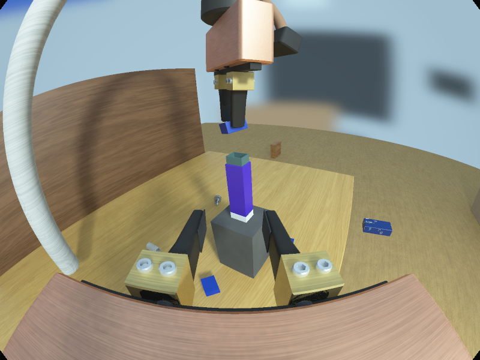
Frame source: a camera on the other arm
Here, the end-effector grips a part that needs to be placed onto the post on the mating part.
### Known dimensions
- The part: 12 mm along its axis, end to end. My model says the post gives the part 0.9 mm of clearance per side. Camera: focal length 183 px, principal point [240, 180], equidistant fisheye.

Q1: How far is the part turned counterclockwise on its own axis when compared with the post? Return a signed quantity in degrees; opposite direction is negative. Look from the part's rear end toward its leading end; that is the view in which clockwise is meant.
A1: -35.6

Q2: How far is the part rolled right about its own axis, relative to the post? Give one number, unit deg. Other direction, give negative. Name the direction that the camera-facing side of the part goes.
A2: -35.6

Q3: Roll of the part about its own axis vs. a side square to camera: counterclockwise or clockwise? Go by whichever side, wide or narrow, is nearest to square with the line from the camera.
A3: Counterclockwise

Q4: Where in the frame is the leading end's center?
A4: [234, 131]

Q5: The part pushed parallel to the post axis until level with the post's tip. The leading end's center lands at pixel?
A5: [236, 156]

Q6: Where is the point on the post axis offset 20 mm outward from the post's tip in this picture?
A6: [235, 138]

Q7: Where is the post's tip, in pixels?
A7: [237, 155]

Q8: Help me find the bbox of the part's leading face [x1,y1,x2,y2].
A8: [221, 128, 247, 134]

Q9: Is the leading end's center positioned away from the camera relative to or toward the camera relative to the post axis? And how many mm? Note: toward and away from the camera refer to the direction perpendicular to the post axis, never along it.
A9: Unclear from this view: somewhere between 15 mm toward and 0 mm. I'd look again from closer, or from another side.

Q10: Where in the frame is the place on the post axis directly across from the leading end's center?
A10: [235, 130]
